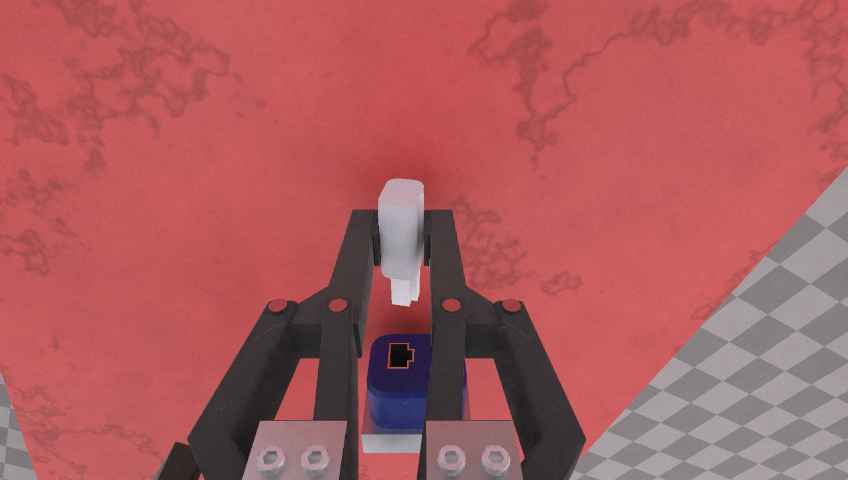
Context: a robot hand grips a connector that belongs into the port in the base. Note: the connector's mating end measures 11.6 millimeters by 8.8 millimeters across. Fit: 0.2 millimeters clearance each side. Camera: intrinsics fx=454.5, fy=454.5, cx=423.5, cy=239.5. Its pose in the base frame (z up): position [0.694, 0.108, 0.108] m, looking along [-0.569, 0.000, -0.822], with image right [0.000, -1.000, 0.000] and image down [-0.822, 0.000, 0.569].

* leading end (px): x=404, y=294
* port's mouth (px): x=398, y=355
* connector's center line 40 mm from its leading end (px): x=401, y=205
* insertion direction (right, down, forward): [0.00, 0.82, 0.57]
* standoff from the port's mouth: 30.1 mm
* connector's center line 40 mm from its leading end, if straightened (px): x=401, y=202
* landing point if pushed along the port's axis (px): x=405, y=349

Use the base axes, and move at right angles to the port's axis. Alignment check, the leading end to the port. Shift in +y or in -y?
+y

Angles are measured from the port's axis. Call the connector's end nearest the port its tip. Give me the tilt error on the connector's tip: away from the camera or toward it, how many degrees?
Away from the camera, 2°

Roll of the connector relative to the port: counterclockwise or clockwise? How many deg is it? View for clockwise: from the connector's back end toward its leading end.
clockwise, 10°

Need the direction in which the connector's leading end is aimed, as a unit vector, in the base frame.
[-1.00, 0.01, -0.04]

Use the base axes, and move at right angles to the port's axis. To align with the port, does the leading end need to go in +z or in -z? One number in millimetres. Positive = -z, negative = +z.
-3.0

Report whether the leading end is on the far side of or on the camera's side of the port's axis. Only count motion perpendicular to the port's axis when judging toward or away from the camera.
far side

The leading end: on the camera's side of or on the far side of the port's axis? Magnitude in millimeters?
far side, 2.8 mm

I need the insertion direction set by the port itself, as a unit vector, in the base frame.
[-1.00, 0.00, 0.00]
